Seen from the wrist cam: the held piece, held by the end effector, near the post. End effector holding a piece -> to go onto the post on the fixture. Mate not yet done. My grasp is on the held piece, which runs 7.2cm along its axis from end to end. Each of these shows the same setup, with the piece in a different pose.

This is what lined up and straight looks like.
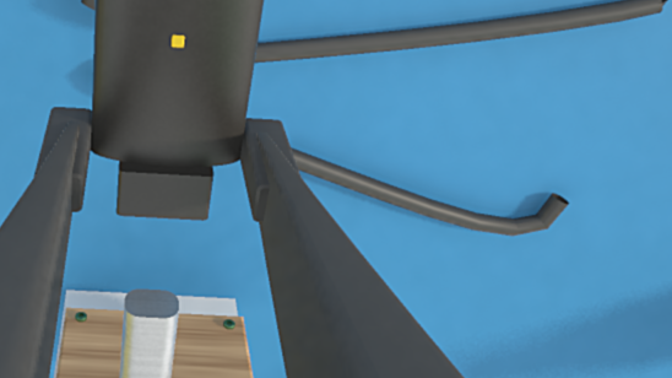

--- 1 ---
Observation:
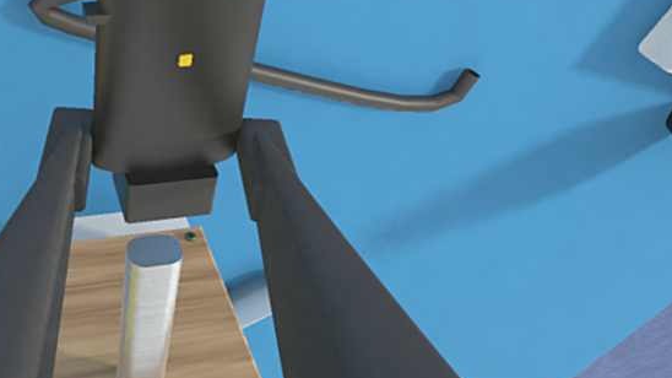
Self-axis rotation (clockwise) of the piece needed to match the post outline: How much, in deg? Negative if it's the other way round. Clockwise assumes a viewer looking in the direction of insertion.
0.0
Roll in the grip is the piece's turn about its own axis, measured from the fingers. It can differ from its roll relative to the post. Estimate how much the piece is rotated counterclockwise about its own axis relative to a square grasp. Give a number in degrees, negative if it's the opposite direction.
13.8
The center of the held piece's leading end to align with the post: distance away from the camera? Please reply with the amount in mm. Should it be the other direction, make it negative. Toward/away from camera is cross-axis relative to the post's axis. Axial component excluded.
0.0
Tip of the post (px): (154, 250)
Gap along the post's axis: 17.2 mm

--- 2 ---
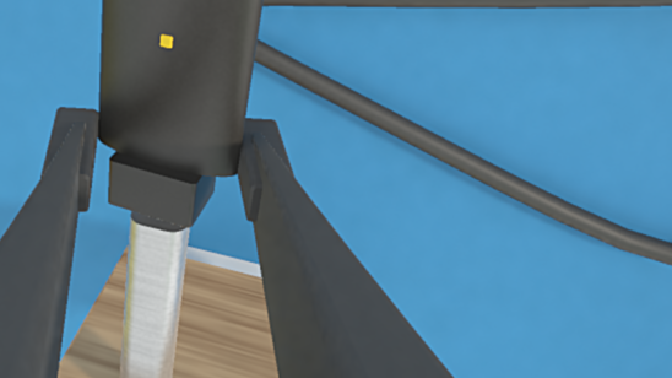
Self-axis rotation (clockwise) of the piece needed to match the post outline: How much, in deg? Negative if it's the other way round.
-5.0
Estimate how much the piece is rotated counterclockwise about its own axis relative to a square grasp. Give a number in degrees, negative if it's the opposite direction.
-23.1
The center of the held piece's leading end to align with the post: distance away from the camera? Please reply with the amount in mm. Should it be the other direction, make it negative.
0.0
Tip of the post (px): (160, 216)
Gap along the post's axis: 4.9 mm

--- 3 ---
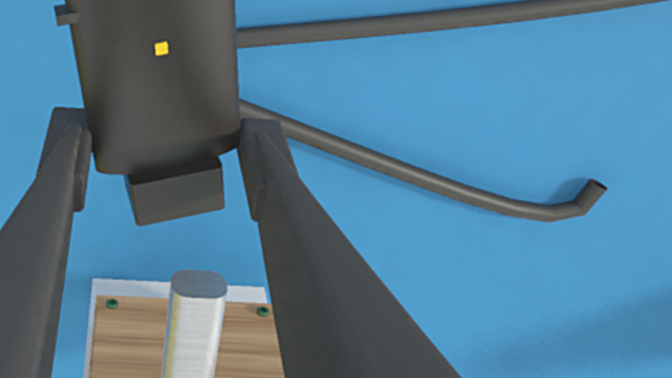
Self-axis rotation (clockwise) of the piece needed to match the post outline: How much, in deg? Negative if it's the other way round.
10.7
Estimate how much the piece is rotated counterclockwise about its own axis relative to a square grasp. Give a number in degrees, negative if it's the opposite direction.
11.1
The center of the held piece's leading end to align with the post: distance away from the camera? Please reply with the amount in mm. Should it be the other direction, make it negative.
-1.2
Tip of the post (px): (199, 283)
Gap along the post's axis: 21.4 mm

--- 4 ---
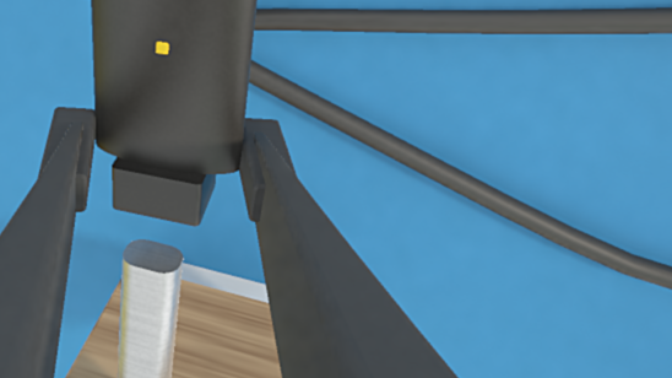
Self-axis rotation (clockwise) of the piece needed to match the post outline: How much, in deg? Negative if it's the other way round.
1.4
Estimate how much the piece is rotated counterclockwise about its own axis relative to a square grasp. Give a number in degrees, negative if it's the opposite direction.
-17.3
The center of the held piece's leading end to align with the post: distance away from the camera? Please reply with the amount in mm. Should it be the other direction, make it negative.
-5.5
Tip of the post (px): (152, 255)
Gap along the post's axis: 11.5 mm

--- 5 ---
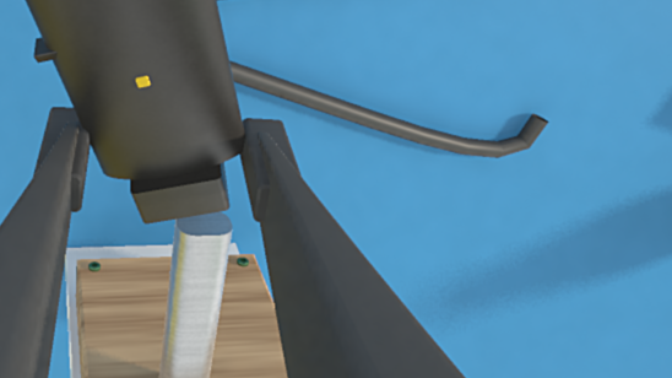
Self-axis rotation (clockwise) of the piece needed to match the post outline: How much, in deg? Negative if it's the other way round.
-7.5
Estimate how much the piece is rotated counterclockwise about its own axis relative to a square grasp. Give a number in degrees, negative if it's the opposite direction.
2.8
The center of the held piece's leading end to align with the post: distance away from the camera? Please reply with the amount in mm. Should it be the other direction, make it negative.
2.9
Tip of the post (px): (204, 222)
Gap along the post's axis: 10.0 mm
